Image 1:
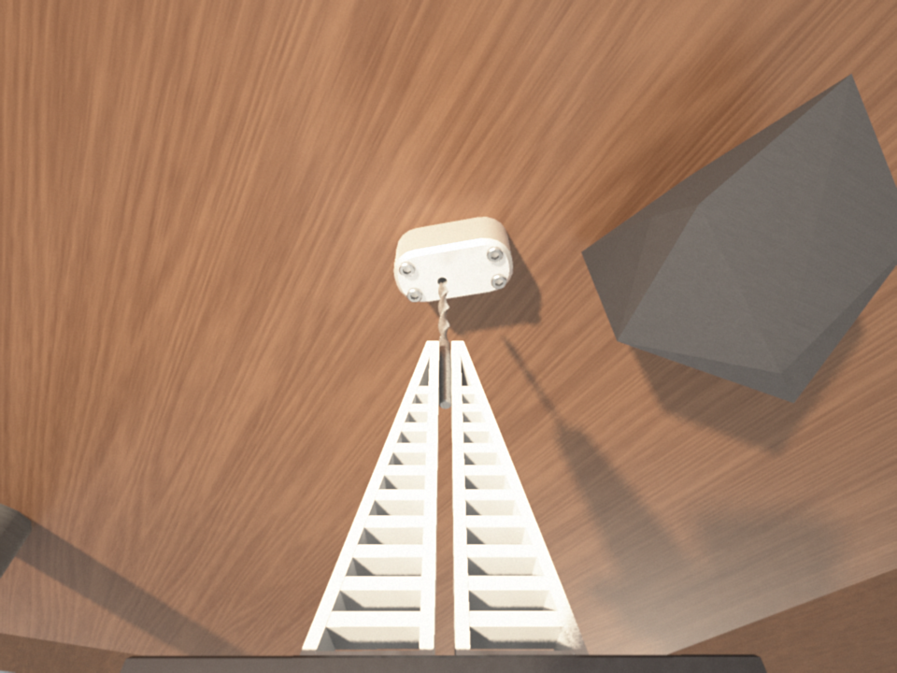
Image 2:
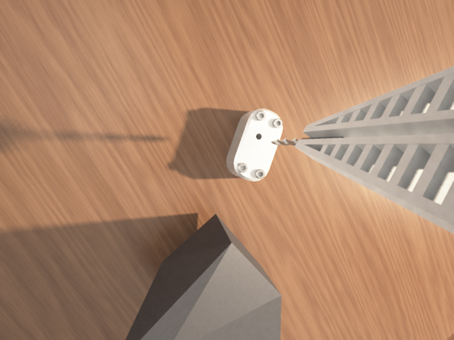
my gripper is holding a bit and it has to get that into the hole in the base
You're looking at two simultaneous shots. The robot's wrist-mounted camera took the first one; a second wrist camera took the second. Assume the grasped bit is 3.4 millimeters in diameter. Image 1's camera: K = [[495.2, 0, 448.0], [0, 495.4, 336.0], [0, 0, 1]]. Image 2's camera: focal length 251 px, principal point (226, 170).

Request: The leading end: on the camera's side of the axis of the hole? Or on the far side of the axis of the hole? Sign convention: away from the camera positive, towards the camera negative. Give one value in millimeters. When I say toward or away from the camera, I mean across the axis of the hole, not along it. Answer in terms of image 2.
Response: +3.9

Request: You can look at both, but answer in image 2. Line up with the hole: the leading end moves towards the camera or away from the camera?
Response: Towards

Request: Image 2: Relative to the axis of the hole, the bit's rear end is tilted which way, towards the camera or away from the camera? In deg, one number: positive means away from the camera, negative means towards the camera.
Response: -1.1

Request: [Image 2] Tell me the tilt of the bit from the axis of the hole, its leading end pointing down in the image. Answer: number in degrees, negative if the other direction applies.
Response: -0.3

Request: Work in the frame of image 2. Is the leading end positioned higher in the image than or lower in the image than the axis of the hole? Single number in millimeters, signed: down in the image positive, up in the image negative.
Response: +3.1
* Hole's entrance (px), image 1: (442, 281)
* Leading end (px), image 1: (443, 286)
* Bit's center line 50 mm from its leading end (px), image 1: (445, 404)
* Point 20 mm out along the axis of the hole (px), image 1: (441, 317)
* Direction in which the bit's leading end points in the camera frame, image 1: [-0.02, -0.67, 0.75]
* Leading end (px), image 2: (273, 141)
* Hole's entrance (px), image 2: (258, 136)
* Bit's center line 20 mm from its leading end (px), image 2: (293, 141)
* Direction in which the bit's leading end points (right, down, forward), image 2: [-0.27, -0.11, 0.96]
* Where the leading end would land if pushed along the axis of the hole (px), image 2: (265, 141)
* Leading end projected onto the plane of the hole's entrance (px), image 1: (443, 269)
